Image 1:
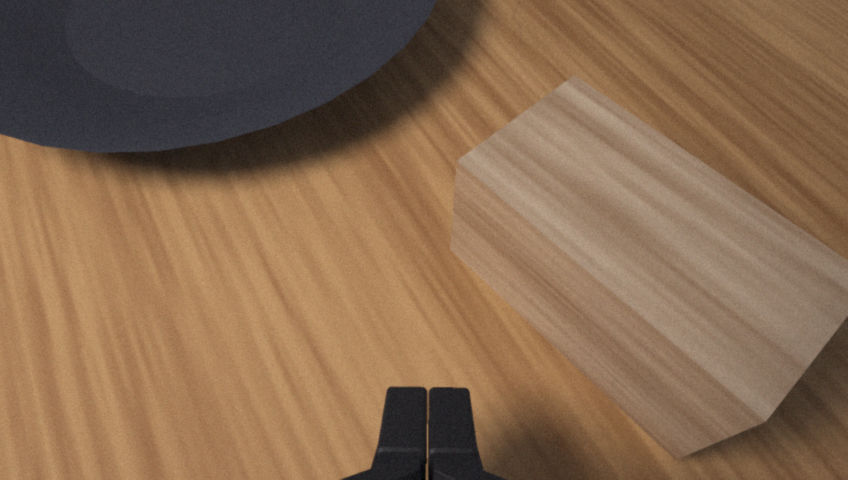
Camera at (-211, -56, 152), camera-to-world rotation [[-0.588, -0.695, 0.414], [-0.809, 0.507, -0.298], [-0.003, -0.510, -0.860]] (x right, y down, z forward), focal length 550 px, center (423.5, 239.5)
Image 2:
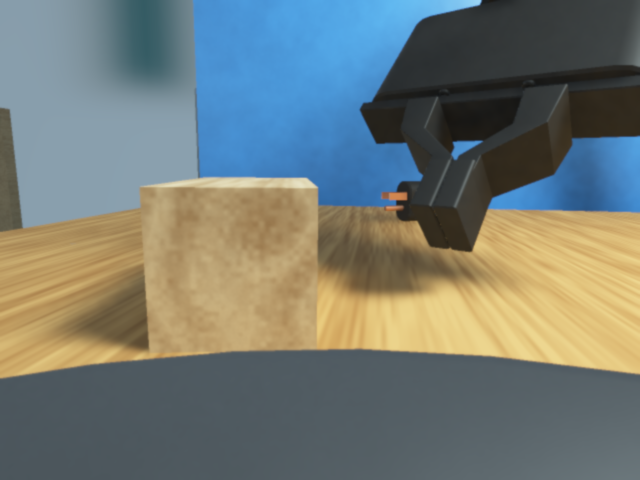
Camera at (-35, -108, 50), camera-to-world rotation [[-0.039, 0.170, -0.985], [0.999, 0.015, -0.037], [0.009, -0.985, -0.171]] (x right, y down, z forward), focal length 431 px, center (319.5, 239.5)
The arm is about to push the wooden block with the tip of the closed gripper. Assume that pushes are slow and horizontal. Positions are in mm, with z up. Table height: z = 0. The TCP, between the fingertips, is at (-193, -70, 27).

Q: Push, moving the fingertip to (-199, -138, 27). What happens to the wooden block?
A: It slides, and turns counterclockwise by about 35° (seen from above).

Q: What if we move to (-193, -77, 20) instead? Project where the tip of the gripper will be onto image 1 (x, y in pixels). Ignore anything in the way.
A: (453, 428)

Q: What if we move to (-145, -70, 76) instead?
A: (266, 157)

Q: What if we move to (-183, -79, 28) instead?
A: (436, 379)
